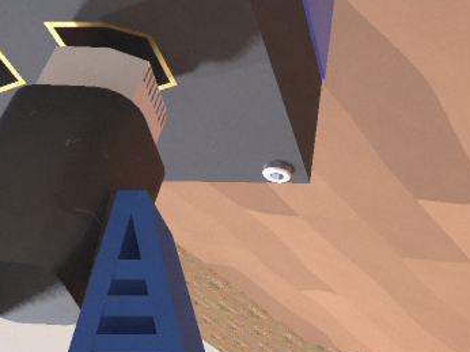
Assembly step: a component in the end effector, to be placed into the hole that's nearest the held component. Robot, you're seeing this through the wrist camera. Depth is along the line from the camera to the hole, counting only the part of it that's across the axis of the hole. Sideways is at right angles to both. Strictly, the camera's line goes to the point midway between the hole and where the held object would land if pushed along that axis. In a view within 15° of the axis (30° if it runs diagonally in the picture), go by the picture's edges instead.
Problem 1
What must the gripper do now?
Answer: Tilt the component's rear end 6° to the right and 10° away from the viewer, pivoting on its tip. Move the component 1.0 mm to the left and 0.7 mm away from the viewer. Then slide it straight in.
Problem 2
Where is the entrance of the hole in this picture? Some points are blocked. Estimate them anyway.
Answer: [117, 60]
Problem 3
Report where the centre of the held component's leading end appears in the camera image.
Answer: [117, 86]
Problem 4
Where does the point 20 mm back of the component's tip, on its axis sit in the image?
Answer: [73, 180]
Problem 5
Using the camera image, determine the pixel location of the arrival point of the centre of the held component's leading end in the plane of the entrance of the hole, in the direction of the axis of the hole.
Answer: [124, 60]
